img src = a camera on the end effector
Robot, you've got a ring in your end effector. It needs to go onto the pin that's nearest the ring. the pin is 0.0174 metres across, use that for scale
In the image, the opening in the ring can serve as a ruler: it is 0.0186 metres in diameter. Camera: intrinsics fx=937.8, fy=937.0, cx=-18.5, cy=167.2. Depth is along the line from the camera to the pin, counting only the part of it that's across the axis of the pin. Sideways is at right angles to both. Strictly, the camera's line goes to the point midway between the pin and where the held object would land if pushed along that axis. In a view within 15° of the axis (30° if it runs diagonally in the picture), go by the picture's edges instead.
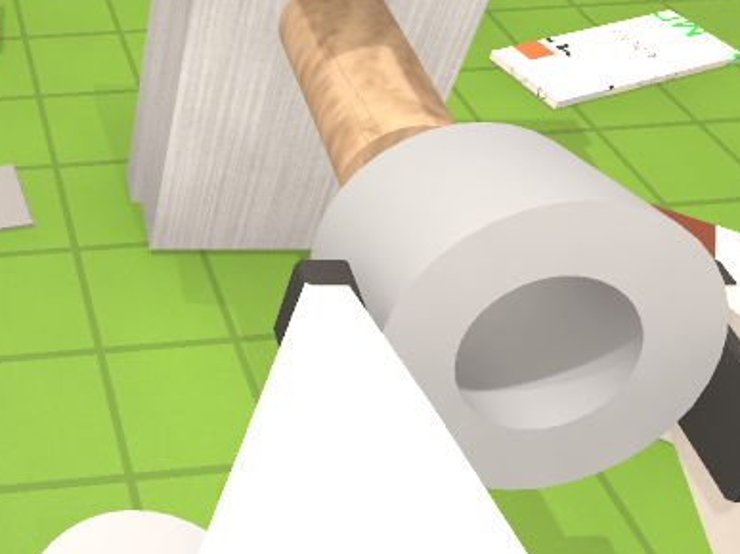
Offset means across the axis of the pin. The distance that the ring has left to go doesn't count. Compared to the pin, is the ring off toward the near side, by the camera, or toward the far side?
Toward the near side, 4 mm.

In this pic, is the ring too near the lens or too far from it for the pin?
Too near

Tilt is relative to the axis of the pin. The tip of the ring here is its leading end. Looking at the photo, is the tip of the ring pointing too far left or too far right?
It's pointing too far left.

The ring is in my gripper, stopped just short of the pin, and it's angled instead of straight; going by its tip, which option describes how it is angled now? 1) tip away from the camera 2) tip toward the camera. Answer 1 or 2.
1

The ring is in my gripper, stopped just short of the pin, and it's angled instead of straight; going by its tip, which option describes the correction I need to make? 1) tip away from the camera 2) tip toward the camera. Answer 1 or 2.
2
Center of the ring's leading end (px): (452, 253)
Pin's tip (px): (406, 173)
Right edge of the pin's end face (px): (469, 147)
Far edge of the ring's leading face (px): (508, 351)
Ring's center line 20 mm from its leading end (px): (538, 345)
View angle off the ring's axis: 37 degrees
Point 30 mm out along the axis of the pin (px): (492, 346)
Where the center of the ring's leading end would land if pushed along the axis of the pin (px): (402, 155)
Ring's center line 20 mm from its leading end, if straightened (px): (520, 391)
